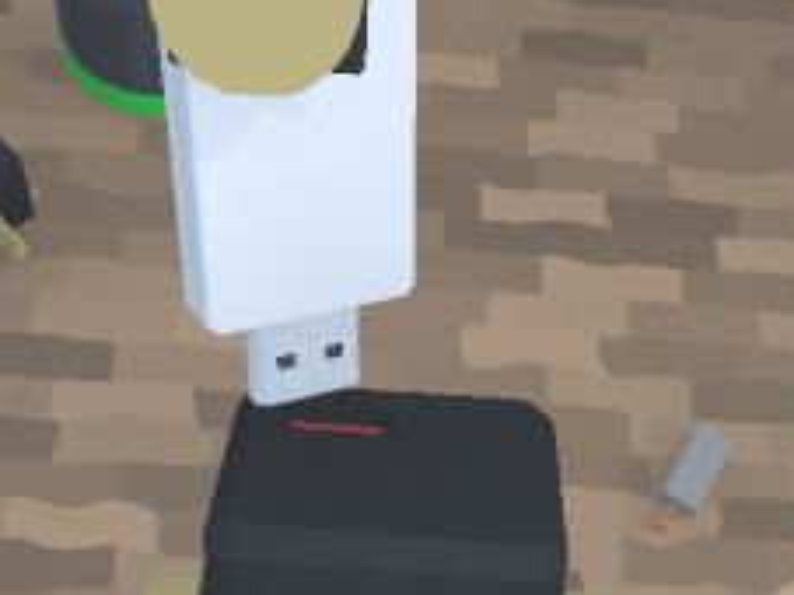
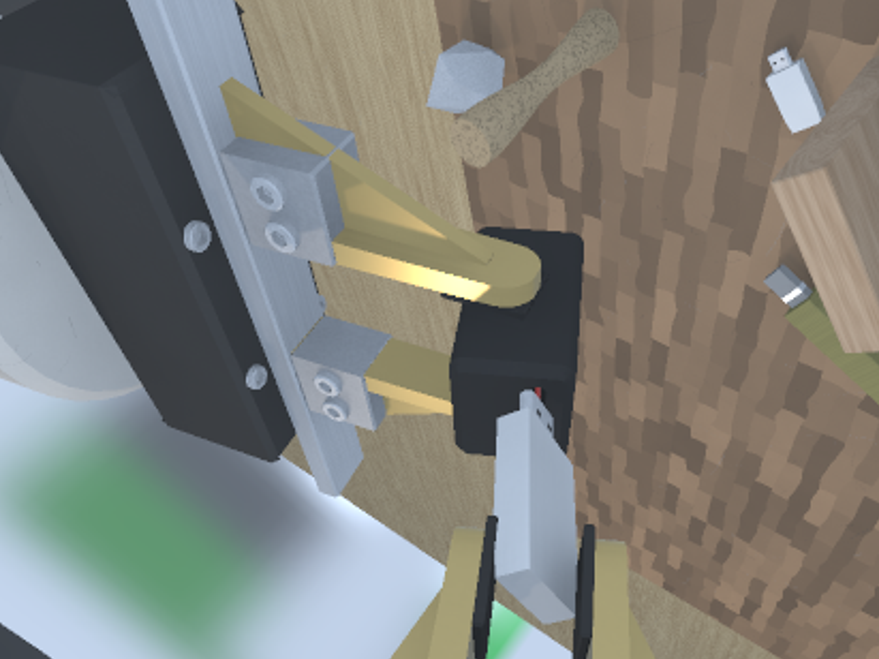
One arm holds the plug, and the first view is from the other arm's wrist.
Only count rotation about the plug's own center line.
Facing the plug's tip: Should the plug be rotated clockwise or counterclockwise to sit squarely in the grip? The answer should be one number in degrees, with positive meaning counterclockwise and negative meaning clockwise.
29
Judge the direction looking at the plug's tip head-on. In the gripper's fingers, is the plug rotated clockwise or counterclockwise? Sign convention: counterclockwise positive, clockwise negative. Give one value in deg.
-29
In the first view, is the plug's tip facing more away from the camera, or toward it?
Away
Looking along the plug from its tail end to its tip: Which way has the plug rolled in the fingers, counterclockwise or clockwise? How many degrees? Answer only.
Counterclockwise, 29°
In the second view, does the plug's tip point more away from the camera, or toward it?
Away
